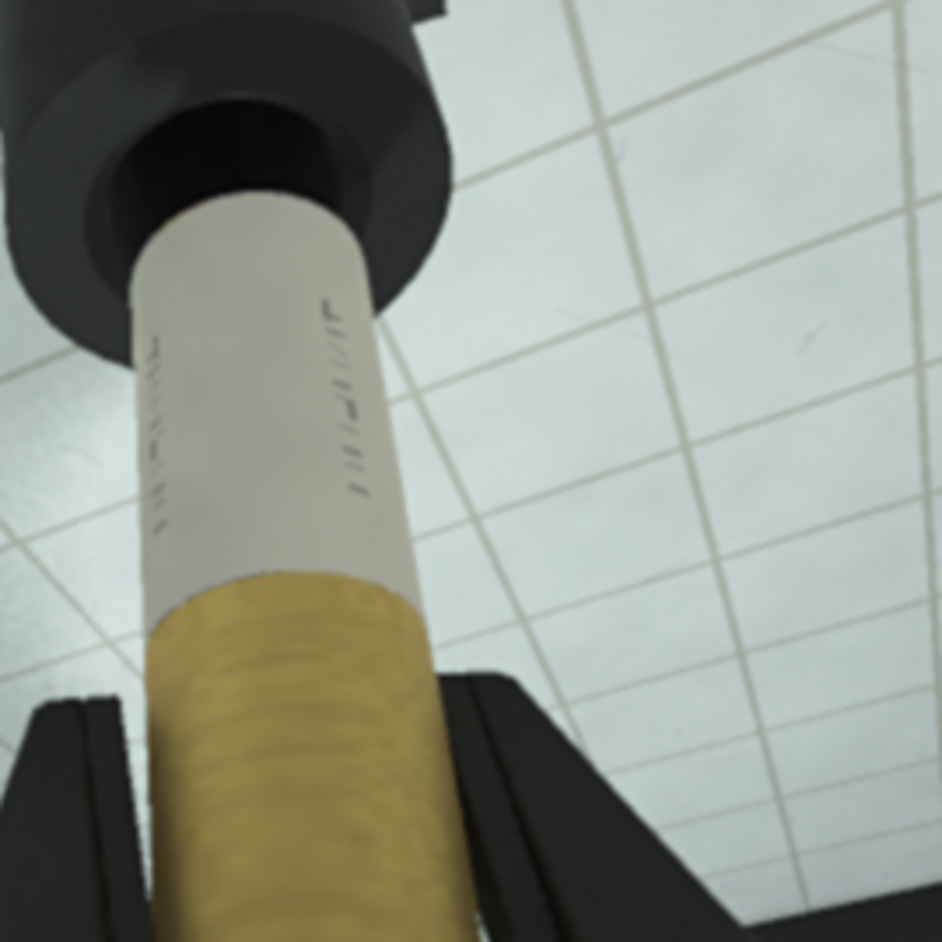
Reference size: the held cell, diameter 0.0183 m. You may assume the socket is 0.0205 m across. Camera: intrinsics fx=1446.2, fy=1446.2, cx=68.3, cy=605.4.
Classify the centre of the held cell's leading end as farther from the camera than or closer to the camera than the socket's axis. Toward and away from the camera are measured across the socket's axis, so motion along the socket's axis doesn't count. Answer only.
closer
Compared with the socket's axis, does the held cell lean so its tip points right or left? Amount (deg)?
right, 3°
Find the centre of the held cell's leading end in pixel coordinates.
(247, 284)
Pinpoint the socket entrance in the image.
(227, 218)
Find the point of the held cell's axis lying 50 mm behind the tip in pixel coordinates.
(305, 859)
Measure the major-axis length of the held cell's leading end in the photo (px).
233 px
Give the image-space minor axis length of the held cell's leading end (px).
176 px
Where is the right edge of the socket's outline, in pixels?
(348, 191)
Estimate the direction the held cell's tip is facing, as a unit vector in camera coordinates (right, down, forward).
[0.00, -0.81, 0.59]
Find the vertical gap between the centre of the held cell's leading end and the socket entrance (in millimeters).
10.6 mm
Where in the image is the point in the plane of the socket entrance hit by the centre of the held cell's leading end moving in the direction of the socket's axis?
(231, 198)
